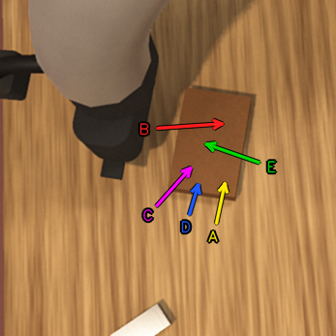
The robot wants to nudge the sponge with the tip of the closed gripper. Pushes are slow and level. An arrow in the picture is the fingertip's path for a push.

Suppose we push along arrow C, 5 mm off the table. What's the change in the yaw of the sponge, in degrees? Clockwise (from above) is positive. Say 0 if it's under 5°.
0
